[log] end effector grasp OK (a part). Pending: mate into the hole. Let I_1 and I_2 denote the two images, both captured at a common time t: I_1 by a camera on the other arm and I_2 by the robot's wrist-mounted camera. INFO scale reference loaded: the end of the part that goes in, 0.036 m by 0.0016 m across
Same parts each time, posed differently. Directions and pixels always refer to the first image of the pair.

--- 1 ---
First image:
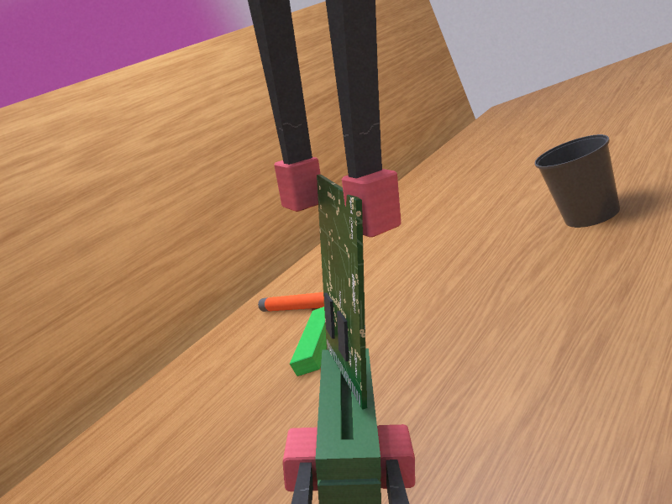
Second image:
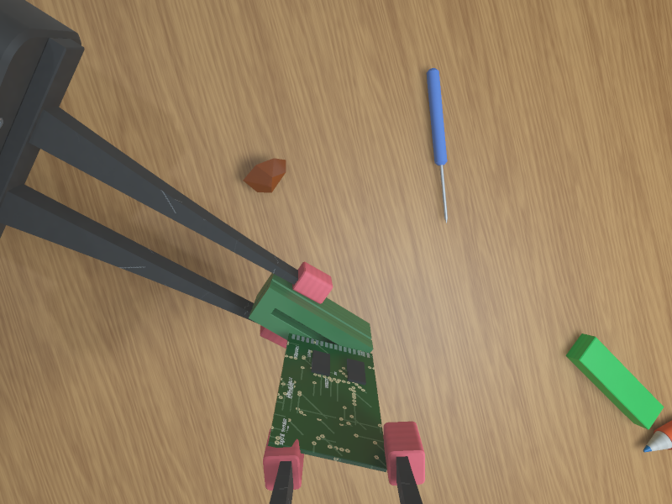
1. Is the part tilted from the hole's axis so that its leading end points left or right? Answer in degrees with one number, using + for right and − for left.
0
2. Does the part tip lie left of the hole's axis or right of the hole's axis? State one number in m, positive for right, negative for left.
-0.0002
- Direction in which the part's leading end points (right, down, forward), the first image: [0.04, 0.94, 0.35]

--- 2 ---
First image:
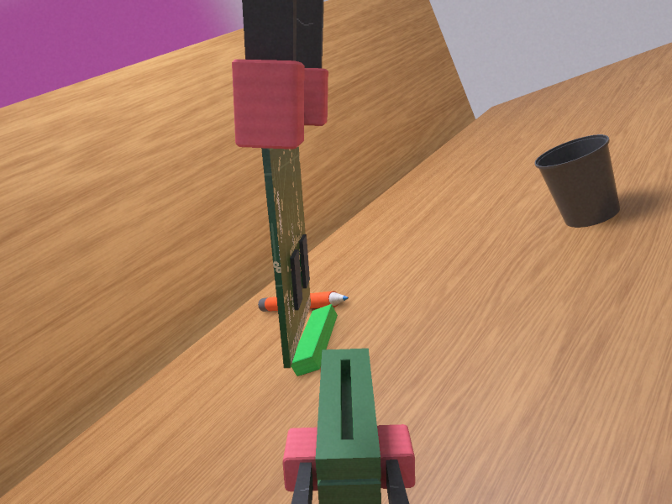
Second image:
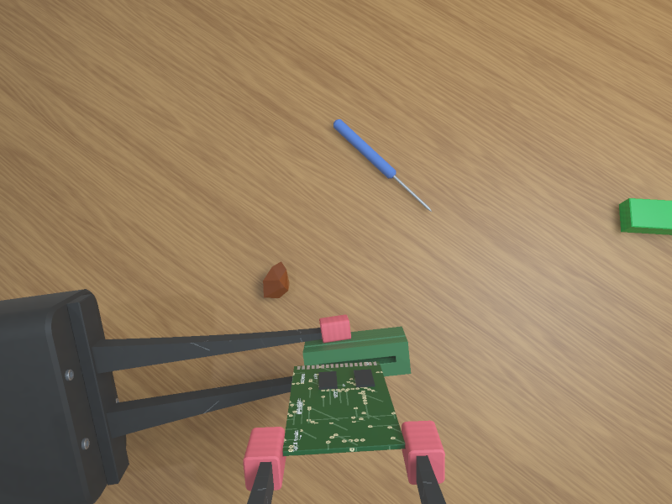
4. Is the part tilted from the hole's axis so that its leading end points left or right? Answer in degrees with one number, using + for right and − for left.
0
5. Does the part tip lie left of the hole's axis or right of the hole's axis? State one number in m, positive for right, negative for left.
-0.0123
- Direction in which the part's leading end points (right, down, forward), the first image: [0.05, 0.95, 0.30]

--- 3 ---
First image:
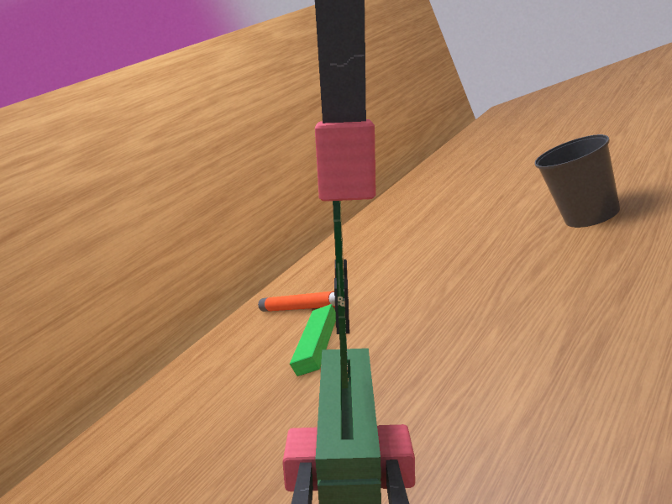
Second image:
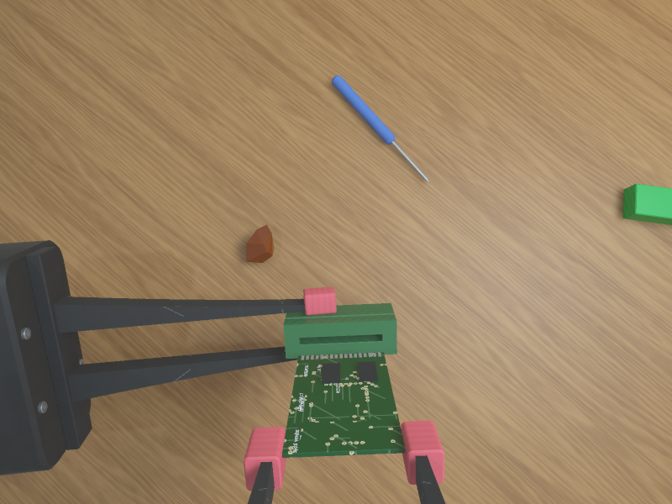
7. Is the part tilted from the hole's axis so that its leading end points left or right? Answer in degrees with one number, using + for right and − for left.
0
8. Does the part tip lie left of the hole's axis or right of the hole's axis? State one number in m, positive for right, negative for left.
0.0000
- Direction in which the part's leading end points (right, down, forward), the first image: [0.05, 0.94, 0.35]
